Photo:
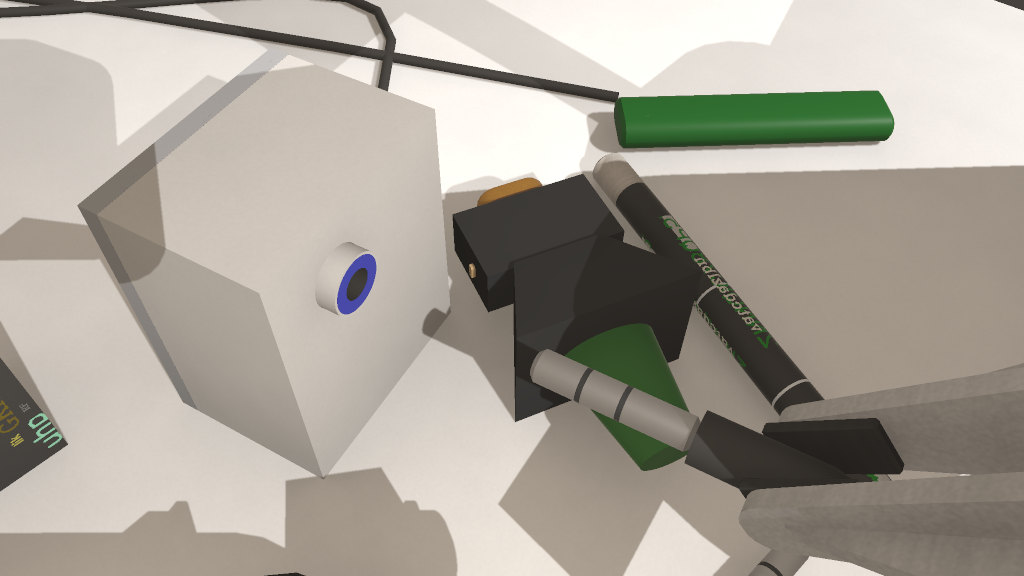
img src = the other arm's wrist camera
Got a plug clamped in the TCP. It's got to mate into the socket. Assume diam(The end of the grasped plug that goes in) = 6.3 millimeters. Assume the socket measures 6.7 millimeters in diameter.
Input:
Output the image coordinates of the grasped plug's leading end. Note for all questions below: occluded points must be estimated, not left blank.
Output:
(535, 363)

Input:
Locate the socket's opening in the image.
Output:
(357, 284)

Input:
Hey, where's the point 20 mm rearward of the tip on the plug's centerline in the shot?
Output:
(640, 411)

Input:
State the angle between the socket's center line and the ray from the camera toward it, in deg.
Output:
63

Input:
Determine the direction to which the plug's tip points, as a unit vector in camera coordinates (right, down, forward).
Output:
[-0.87, -0.38, 0.30]

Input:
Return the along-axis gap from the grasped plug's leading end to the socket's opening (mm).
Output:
37.1

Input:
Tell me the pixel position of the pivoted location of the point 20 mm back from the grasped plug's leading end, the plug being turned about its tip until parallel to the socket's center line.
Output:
(640, 411)

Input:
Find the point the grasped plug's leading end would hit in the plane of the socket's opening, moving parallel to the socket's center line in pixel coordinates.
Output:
(362, 283)

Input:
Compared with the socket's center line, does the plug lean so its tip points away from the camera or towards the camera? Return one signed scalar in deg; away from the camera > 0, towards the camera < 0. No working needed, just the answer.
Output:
0

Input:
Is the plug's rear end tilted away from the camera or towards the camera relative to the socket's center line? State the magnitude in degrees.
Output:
0 deg

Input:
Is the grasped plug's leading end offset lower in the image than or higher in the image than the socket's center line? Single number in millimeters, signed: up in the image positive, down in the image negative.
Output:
+0.5

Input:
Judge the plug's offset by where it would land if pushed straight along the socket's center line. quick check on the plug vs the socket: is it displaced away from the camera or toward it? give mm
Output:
away from the camera, 1.9 mm

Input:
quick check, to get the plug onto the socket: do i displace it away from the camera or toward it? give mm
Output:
toward the camera, 1.9 mm
